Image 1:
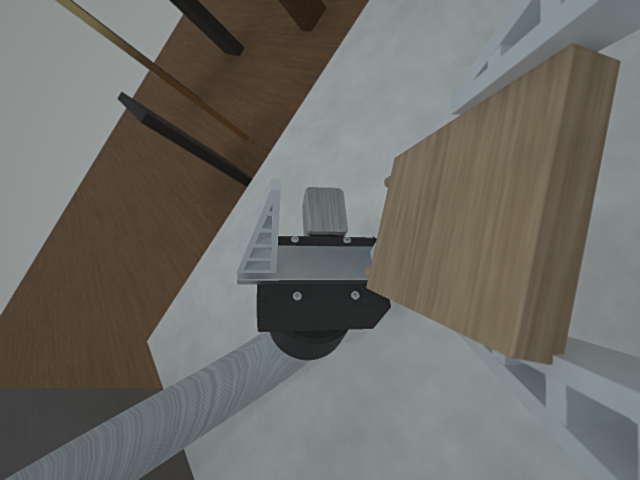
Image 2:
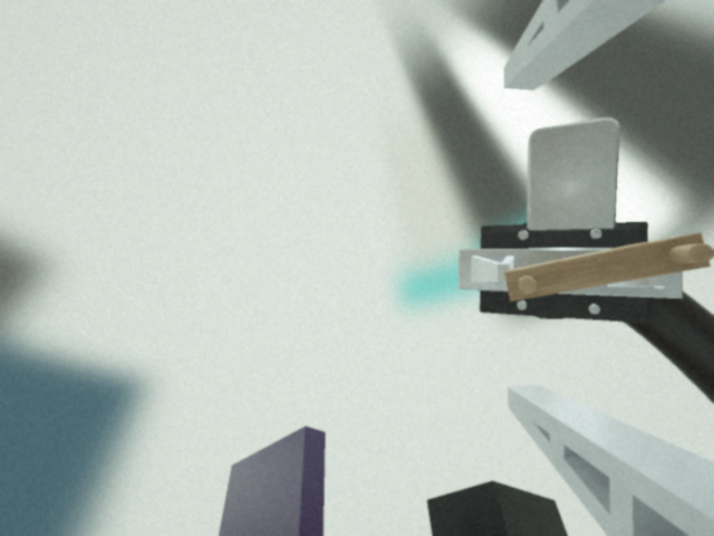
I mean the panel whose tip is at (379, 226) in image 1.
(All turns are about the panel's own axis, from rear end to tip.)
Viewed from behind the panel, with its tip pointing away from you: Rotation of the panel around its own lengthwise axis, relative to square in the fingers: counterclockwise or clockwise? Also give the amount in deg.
14° clockwise

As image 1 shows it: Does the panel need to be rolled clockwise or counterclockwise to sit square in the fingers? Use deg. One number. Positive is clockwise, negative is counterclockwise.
-14
